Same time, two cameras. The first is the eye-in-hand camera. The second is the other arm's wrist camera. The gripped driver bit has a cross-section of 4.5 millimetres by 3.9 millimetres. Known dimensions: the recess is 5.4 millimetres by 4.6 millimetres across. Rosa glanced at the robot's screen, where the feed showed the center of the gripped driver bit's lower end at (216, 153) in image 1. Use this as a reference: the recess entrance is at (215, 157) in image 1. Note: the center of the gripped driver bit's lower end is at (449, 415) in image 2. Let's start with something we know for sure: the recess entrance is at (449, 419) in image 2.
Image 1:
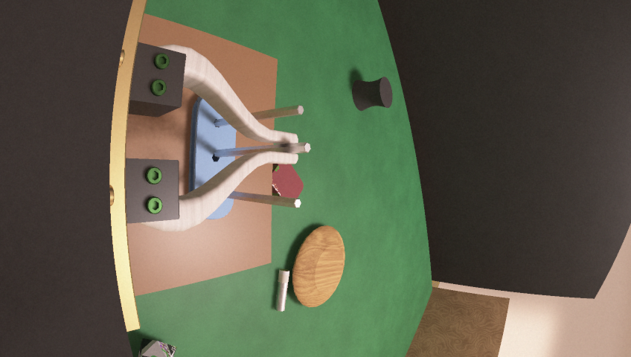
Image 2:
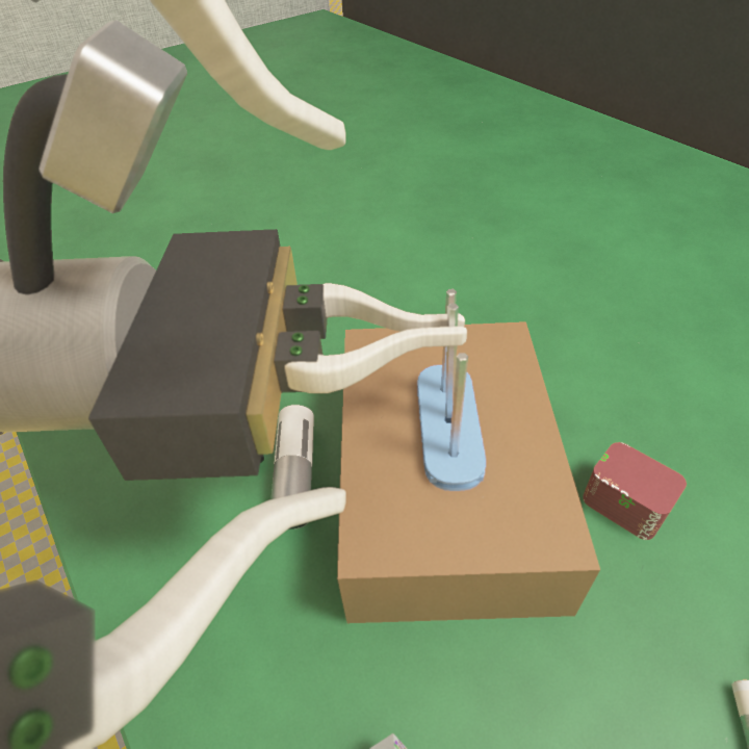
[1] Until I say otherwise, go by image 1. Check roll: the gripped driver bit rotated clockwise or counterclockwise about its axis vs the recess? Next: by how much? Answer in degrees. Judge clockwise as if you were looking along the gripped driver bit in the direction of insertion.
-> Hard to tell from this view: somewhere between 25 degrees clockwise and 5 degrees counterclockwise. I'd look again from closer, or from another side.

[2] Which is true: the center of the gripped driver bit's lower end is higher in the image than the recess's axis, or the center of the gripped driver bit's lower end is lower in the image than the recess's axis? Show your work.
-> Leading end at (216, 153), recess at (215, 157)
Gap along the axis ≈ 0.2 mm
Pushed straight in, it lands at (216, 153)
Its miss has a component of 4.0 px up in the image
Scale that way ≈ 1.74 px/mm
Offset = 4.0 / 1.74 = 2.3 mm
=> higher

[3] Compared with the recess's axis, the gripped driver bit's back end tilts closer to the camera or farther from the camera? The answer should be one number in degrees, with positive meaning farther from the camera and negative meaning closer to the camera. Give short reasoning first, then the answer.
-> If it were straight, the gripped driver bit would be seen about 34° from end-on
It's seen about 32° from end-on
Its back end leans 34 - 32 = 2° closer to the camera, so its leading end points farther from the camera
=> -2

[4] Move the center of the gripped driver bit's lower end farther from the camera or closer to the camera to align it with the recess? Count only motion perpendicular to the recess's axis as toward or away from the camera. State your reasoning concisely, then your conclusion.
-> Image 1: leading end at (216, 153), recess at (215, 157)
Image 2: leading end at (449, 415), recess at (449, 419)
Let g be the gap along the axis, d the offset away from image 1's camera, and s the offset downward in image 1
s ≈ -2.3 mm
In image 1 it looks 0.8 mm out along the axis: 0.55 g + 0.83 d + 0.01 s = 0.8
In image 2 it looks 0.2 mm across the axis (right is positive): 0.97 d + 0.24 s = 0.2
Solving: g = 0.3 mm, d = 0.8 mm
=> closer
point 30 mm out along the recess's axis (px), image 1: (248, 156)
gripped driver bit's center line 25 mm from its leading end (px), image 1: (242, 151)
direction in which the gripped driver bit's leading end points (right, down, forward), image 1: [-0.77, -0.02, 0.63]
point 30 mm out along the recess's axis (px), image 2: (452, 377)
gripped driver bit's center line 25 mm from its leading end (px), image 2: (450, 380)
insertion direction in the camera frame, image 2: [0.04, 0.69, 0.72]
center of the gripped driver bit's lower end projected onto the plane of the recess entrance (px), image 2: (449, 415)

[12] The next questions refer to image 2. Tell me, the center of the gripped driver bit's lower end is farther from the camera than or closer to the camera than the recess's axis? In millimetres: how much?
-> 2.5 mm farther

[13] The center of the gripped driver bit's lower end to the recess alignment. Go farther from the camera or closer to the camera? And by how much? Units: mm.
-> 2.5 mm closer
